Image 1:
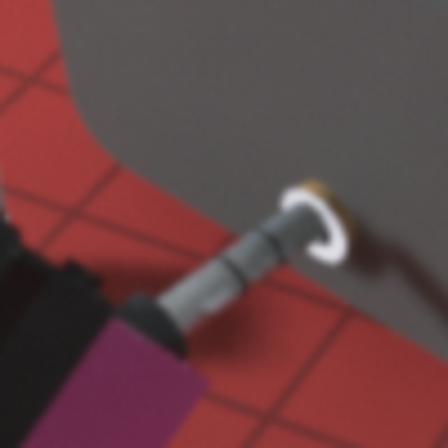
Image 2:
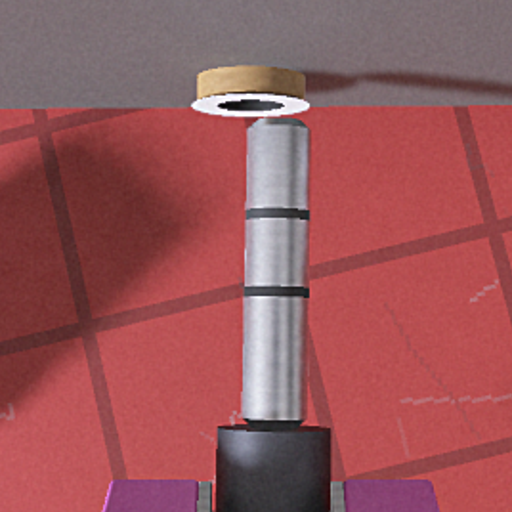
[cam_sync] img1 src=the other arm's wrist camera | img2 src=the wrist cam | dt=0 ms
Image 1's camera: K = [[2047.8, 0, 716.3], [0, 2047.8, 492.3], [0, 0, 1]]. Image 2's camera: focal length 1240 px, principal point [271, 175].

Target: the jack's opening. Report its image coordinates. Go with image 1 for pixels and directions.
[314, 225]
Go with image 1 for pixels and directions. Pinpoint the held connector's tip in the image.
[314, 216]
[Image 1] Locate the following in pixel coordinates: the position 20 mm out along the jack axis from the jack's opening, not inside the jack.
[216, 298]
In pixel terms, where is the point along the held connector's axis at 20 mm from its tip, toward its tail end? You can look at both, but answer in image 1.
[213, 289]
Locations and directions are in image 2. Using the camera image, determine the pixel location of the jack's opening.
[250, 105]
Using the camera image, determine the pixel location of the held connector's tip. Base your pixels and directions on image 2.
[279, 120]
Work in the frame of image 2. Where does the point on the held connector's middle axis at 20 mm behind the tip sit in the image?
[276, 323]
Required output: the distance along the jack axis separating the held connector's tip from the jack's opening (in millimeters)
3
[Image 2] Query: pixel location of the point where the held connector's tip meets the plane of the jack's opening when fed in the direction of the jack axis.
[279, 95]
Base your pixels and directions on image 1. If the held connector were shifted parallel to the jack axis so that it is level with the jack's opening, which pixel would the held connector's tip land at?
[327, 207]
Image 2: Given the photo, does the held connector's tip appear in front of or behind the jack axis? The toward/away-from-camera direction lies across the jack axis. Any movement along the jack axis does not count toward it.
in front
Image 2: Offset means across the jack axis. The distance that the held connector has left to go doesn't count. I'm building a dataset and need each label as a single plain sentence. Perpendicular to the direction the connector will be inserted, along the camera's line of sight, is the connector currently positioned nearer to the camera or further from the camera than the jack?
It is positioned nearer to the camera.
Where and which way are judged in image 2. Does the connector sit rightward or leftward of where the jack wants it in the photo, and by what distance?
Rightward, 3 mm
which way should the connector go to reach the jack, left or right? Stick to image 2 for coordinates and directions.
left
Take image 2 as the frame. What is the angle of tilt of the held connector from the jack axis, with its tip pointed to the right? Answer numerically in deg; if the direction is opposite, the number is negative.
1.1
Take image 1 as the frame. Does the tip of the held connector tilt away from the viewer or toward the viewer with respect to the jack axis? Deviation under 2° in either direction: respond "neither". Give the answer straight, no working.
neither
